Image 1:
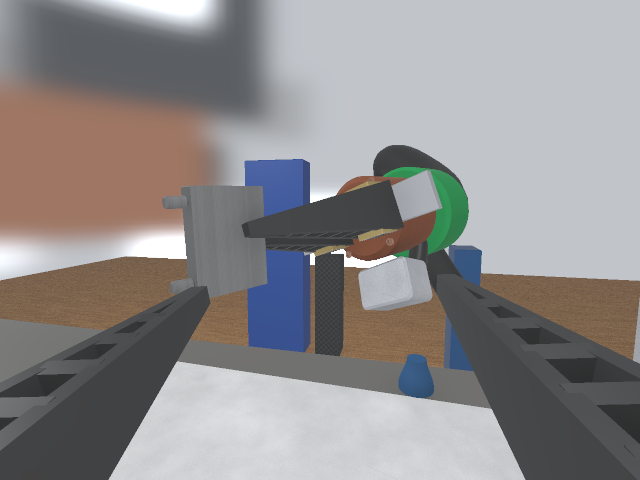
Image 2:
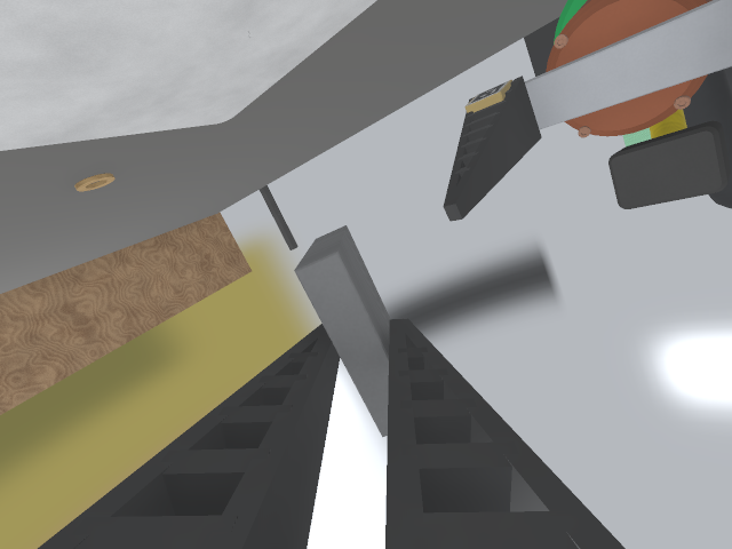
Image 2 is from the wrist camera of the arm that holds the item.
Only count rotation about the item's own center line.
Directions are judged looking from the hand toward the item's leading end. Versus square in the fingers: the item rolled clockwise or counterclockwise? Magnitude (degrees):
20° counterclockwise

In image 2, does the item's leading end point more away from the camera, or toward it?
Away

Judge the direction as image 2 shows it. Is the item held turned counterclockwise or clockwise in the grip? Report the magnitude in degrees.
20° counterclockwise

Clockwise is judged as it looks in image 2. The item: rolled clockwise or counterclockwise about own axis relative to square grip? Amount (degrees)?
20° counterclockwise

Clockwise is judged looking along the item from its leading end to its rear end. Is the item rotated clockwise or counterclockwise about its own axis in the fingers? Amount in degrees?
20° clockwise
